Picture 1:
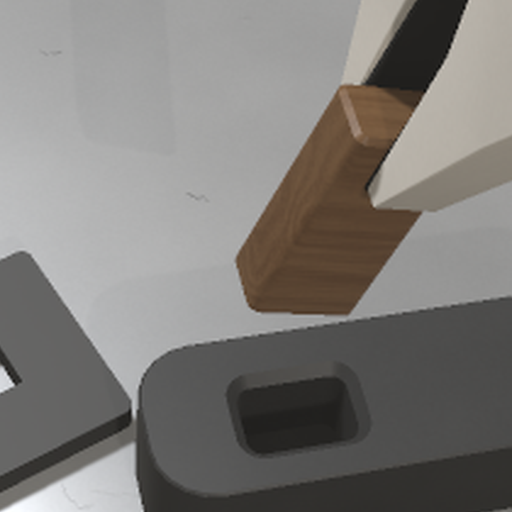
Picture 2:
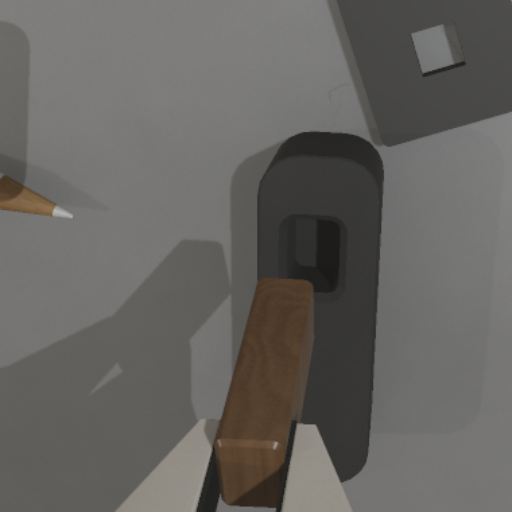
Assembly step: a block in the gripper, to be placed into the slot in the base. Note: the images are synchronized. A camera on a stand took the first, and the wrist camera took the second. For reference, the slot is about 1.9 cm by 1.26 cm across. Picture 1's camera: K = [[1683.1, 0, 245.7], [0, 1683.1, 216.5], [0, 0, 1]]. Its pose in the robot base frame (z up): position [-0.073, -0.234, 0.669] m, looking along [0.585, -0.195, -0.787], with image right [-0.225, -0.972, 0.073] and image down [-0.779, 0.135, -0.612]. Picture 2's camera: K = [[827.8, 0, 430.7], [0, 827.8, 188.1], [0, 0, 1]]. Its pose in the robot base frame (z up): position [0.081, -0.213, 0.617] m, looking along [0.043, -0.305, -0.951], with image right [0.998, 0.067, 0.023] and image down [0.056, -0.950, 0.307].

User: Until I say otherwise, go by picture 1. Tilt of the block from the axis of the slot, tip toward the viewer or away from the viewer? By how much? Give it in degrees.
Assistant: 6° toward

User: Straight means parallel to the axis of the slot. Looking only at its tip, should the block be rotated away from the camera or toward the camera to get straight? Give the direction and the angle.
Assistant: Away from the camera, 6°

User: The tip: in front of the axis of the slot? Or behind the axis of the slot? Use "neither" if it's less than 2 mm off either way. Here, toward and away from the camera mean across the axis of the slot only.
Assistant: In front

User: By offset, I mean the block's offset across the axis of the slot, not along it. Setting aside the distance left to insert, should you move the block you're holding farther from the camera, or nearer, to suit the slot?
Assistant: Farther

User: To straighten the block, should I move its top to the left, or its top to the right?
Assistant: Top to the left
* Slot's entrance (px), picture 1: (298, 408)
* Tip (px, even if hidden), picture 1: (291, 287)
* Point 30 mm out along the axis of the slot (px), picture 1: (318, 304)
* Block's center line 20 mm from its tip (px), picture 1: (348, 202)
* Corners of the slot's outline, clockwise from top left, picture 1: (233, 385), (344, 367), (364, 432), (251, 451)
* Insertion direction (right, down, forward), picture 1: [-0.07, 0.61, 0.79]
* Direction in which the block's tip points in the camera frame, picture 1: [-0.37, 0.62, 0.70]
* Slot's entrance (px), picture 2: (312, 259)
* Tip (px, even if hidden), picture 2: (286, 308)
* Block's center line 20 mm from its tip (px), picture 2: (269, 388)
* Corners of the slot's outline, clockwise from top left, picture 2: (286, 220), (340, 223), (337, 296), (285, 294)
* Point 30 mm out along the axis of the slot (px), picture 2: (296, 315)
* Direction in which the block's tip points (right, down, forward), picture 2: [0.01, -0.58, 0.81]
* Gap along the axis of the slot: 37 mm
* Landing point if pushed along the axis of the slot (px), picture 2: (309, 239)
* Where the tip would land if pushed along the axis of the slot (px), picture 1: (270, 418)
